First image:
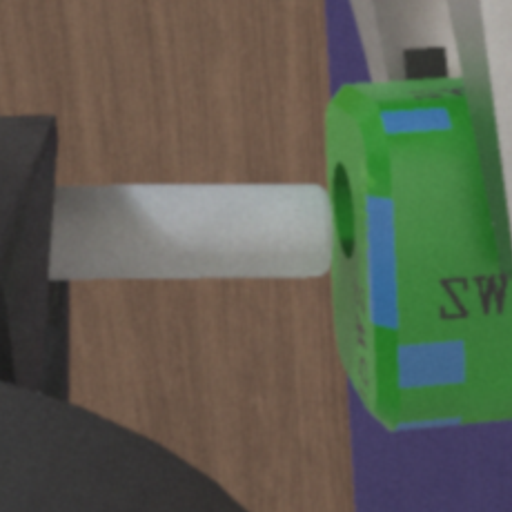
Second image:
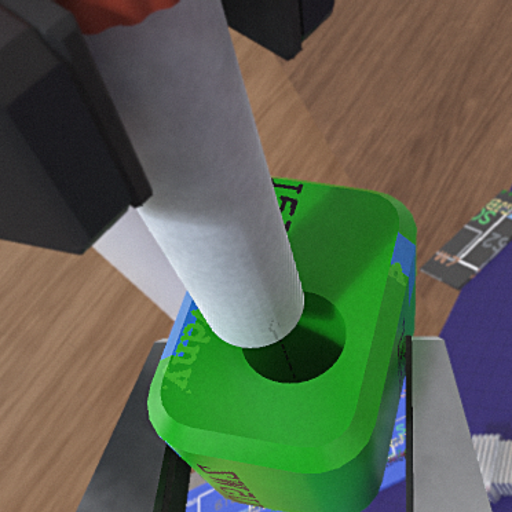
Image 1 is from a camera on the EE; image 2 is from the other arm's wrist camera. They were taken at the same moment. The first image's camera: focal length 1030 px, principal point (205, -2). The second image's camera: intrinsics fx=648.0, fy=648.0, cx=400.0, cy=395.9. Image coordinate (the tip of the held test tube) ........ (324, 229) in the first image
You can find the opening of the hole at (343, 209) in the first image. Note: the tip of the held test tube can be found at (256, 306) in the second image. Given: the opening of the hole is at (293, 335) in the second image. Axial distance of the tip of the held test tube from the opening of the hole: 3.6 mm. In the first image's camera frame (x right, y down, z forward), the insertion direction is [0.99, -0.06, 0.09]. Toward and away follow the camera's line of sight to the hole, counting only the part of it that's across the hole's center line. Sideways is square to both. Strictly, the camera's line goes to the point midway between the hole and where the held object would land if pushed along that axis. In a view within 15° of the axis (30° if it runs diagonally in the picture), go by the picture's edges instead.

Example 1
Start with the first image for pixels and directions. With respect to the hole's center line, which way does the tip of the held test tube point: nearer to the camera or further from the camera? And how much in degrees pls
Nearer, 0.5°
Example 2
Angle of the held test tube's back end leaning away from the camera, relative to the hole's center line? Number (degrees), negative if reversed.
0.5
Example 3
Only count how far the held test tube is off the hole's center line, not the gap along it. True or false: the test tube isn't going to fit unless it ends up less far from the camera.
False
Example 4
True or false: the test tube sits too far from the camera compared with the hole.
False
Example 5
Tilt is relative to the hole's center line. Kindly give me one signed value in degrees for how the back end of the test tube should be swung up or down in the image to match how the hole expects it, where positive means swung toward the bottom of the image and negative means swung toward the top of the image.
+4.0°
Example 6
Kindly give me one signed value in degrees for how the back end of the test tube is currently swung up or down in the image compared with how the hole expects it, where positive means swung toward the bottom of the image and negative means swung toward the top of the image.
-4.0°
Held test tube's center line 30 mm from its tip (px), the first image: (98, 231)
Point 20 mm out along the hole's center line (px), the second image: (260, 236)
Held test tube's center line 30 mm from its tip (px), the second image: (176, 127)
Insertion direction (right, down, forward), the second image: [0.01, 0.40, 0.92]
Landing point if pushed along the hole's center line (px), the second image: (262, 321)
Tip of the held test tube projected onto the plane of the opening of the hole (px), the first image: (351, 227)
